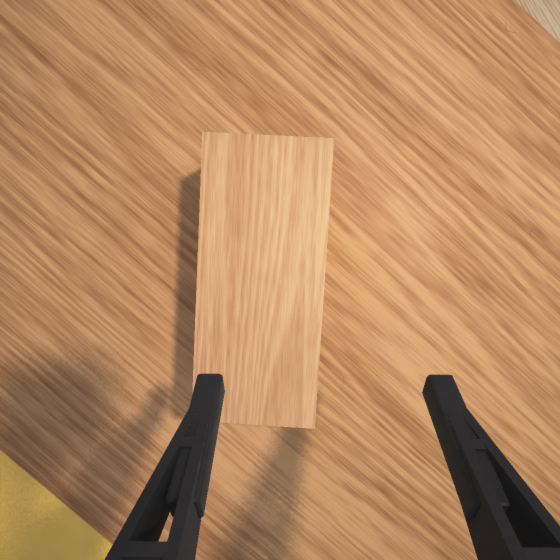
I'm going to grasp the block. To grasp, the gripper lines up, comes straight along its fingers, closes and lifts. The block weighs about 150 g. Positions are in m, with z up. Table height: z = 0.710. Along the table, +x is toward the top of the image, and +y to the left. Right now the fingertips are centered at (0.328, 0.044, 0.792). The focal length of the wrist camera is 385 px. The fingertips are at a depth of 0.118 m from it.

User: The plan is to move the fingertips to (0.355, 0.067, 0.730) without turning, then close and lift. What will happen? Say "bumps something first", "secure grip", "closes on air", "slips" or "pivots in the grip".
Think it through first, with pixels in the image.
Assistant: Open fingertips: (197, 278) and (329, 277)
Their height above the table: 0.020 m
Way in: clear.
The fingers overlap it by 0.027 m from their tips.
Width at the pads: 0.052 m
Once gripped, the pads press on it head-on.
Weight: about 150 g
Center of mass: (263, 280)
The pads can hold that.
Answer: secure grip

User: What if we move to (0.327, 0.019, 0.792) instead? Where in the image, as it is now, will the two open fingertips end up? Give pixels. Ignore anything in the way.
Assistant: (306, 385) and (508, 386)

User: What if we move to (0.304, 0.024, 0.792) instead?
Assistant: (288, 459) and (486, 461)
